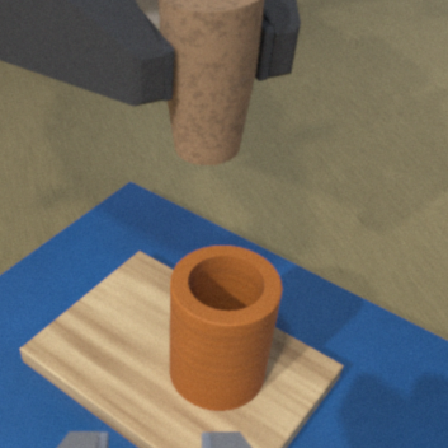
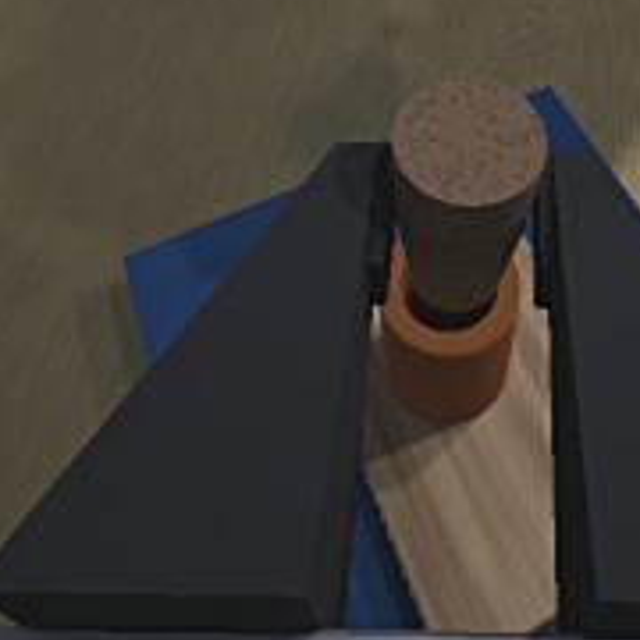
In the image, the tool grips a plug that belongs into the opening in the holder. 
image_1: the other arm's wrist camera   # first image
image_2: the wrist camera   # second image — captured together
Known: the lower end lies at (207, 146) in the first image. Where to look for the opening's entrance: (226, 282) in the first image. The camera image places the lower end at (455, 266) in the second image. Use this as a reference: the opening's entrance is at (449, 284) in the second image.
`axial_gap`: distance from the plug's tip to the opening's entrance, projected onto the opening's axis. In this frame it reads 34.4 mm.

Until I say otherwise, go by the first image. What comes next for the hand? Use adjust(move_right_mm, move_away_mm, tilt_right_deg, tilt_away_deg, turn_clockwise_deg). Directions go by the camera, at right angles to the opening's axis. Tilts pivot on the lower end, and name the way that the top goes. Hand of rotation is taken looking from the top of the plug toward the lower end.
adjust(7.5, -11.4, 2, 1, 0)
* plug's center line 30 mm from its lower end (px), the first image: (210, 21)
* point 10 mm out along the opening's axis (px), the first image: (228, 254)
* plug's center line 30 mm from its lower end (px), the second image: (467, 164)
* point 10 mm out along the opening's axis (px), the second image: (450, 261)
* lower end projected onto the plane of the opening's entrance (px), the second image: (452, 349)
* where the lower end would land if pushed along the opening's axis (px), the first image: (200, 251)
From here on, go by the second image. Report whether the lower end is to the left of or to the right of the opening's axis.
right
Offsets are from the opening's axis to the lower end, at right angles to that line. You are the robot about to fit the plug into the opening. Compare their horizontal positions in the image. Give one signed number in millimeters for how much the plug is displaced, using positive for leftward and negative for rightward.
-1.0 mm
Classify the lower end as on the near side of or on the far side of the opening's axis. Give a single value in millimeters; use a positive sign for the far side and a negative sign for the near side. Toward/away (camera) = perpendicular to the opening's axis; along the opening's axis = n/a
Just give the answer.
-13.6
